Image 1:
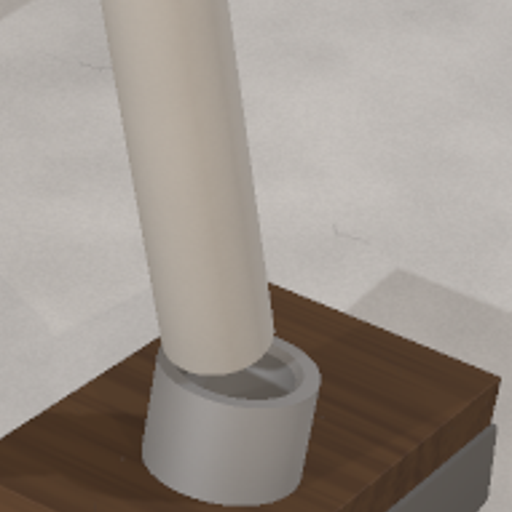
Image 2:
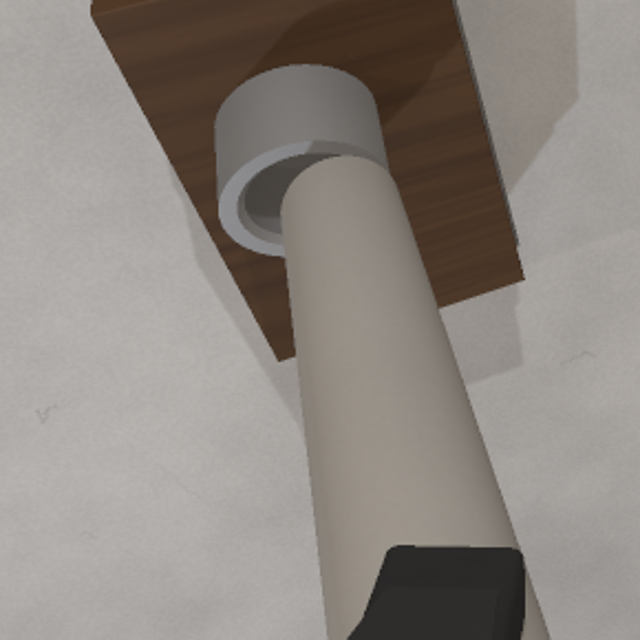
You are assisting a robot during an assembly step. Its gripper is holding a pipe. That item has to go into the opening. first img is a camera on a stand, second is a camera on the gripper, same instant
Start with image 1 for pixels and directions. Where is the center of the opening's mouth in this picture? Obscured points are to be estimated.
(239, 366)

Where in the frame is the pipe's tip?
(217, 335)

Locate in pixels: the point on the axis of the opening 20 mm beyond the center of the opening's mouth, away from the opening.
(262, 238)

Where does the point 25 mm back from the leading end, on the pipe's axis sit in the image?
(196, 200)

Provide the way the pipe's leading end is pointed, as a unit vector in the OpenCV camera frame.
[0.15, 0.73, 0.66]

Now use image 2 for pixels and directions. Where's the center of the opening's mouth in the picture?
(307, 200)

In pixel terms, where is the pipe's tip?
(341, 209)

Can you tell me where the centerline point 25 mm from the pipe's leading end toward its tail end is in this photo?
(362, 300)

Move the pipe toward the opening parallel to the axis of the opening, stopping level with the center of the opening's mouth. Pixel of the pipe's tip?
(338, 192)

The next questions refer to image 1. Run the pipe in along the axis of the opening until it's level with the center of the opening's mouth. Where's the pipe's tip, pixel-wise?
(214, 354)

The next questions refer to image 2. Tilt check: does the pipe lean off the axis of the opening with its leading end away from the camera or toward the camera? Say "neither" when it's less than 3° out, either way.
Away

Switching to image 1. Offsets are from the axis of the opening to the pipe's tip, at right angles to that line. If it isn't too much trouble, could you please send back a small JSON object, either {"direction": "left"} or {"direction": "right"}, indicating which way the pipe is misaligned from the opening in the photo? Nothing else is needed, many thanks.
{"direction": "left"}

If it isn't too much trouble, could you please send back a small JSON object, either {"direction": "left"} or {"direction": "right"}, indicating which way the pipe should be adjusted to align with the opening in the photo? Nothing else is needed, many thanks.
{"direction": "right"}
